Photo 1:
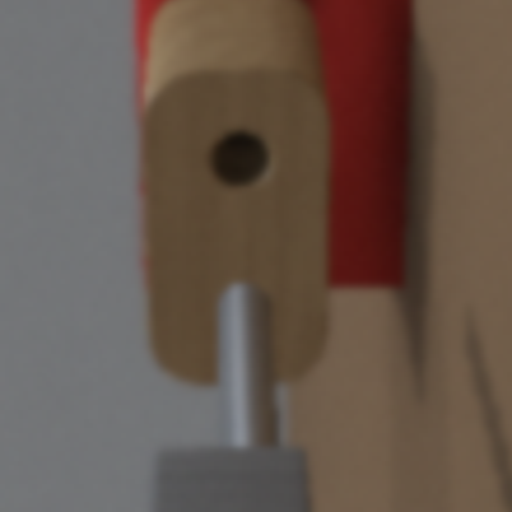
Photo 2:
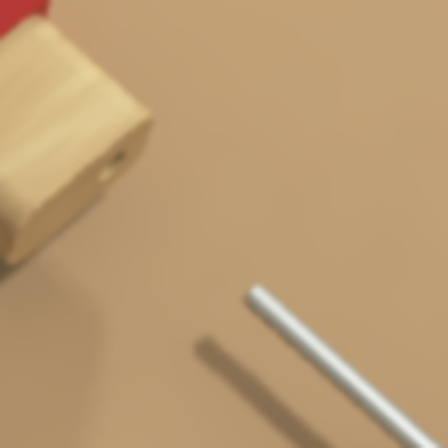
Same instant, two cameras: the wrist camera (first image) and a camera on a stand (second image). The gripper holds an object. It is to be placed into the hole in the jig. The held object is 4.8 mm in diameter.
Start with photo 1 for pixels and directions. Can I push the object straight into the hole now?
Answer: Yes. It's lined up and straight, so push it straight in.
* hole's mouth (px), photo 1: (240, 160)
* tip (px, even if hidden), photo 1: (245, 305)
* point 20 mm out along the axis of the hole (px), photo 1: (243, 235)
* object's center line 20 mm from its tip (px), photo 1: (248, 410)
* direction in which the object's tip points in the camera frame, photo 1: [0.02, -0.47, 0.88]
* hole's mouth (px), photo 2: (113, 165)
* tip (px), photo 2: (250, 292)
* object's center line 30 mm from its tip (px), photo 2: (375, 405)
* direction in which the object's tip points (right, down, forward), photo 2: [-0.67, -0.64, 0.38]
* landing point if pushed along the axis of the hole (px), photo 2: (111, 166)
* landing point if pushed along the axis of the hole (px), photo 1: (241, 164)
